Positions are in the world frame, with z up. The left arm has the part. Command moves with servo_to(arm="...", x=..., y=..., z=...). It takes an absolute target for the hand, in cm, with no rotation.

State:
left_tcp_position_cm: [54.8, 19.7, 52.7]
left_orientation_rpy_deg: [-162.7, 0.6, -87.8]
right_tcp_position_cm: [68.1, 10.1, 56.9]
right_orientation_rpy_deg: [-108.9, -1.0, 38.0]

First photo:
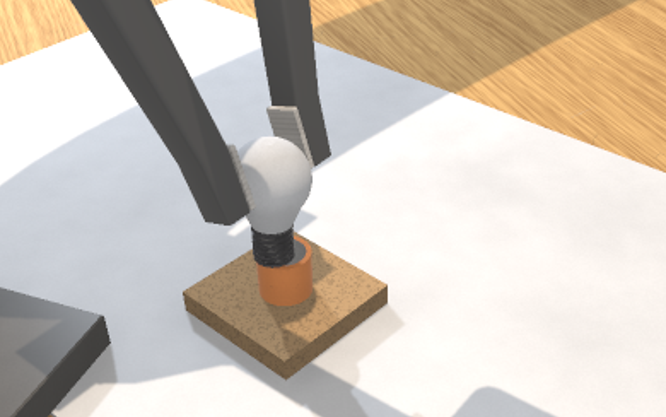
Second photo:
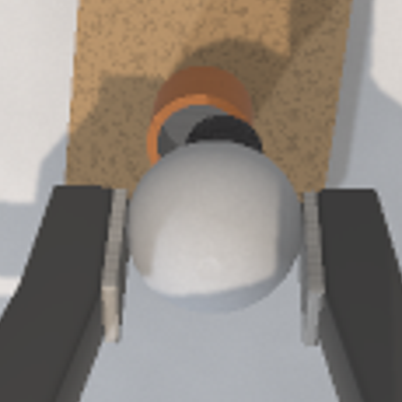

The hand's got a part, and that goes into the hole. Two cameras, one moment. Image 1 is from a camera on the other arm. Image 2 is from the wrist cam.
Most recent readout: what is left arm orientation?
[-162.7, 0.6, -87.8]

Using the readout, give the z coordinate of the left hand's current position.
52.7

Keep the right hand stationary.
servo_to(arm="right", x=68.1, y=10.1, z=56.9)
